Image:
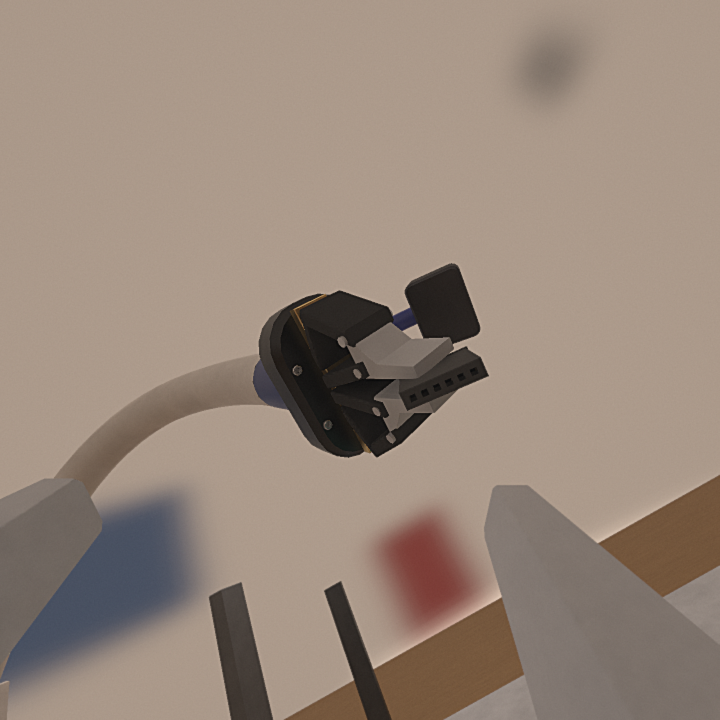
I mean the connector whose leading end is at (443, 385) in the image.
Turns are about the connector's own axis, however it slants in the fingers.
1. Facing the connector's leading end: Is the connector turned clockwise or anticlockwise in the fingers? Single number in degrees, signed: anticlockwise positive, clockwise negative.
+2
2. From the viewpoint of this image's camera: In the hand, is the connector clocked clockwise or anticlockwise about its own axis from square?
anticlockwise
